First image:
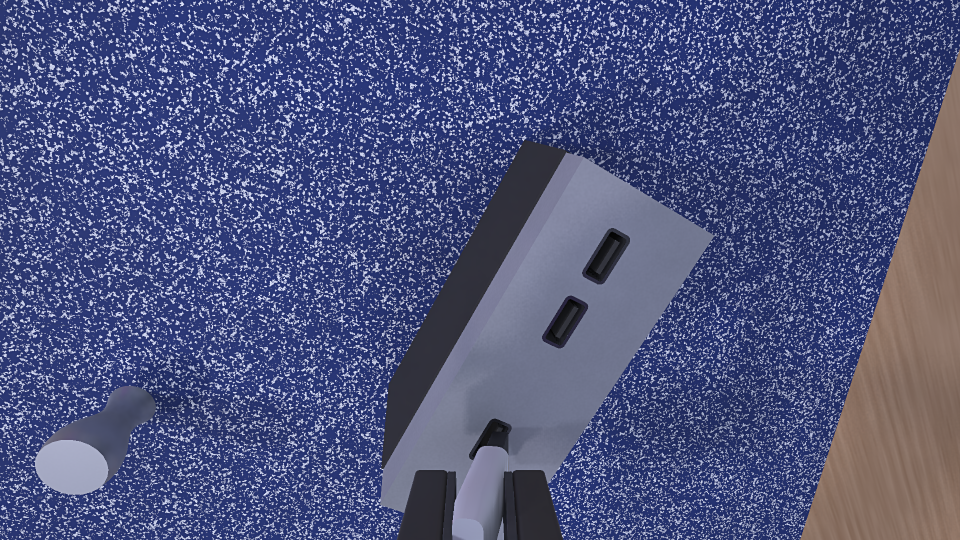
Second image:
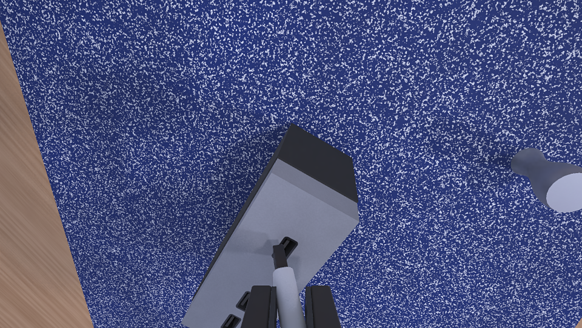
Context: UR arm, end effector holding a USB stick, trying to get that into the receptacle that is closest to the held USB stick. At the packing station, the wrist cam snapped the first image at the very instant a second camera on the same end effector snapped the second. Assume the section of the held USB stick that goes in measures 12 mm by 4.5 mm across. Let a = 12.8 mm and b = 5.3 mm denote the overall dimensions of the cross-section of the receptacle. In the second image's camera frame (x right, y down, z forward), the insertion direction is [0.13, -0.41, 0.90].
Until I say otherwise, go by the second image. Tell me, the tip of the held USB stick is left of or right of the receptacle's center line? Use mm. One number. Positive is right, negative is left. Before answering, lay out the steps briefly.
Leading end at [278, 253], receptacle at [284, 249]
Gap along the axis ≈ 3.6 mm
Pushed straight in, it lands at [279, 247]
Its miss has a component of 5.4 px left
Scale that way ≈ 2.21 px/mm
Offset = 5.4 / 2.21 = 2.4 mm
Answer: -2.4
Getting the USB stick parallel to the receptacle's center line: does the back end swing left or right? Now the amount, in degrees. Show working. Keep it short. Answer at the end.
Leading end at [278, 253]
30 mm back along its center line: [291, 321]
If it were straight, that would be at [264, 311]
The difference has a component of 29.5 px right
At about 2.8 px/mm, that's 29.5 / 2.8 = 10.5 mm
Its back end leans asin(10.5 / 30) = 20° that way, so its leading end points left
Answer: Left, 20°
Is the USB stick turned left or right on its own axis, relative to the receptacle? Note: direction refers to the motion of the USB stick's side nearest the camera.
Left
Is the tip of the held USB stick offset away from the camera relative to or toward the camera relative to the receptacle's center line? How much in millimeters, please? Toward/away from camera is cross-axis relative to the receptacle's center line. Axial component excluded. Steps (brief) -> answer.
The second image: leading end at [278, 253], receptacle at [284, 249]
The first image: leading end at [500, 452], receptacle at [490, 441]
Let g be the gap along the axis, d the offset away from the second image's camera, and s the offset to the right in the second image
s ≈ -2.4 mm
In the second image it looks 2.0 mm out along the axis: 0.66 g + 0.75 d + 0.01 s = 2.0
In the first image it looks 3.3 mm out along the axis: 0.61 g - 0.73 d - 0.3 s = 3.3
Solving: g = 3.6 mm, d = -0.5 mm
Answer: Toward, 0.5 mm
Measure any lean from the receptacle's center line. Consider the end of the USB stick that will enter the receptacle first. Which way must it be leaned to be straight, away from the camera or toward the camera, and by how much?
Away from the camera, 9°
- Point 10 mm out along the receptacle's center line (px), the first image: [495, 465]
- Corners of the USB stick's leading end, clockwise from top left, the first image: [492, 430], [508, 432], [508, 474], [492, 472]
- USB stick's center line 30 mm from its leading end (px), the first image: [478, 513]
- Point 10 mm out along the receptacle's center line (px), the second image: [281, 265]
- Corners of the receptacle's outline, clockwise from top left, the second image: [286, 237], [296, 243], [283, 261], [273, 256]
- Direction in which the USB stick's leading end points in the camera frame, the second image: [-0.20, -0.59, 0.78]
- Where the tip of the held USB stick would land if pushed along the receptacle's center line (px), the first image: [498, 444]
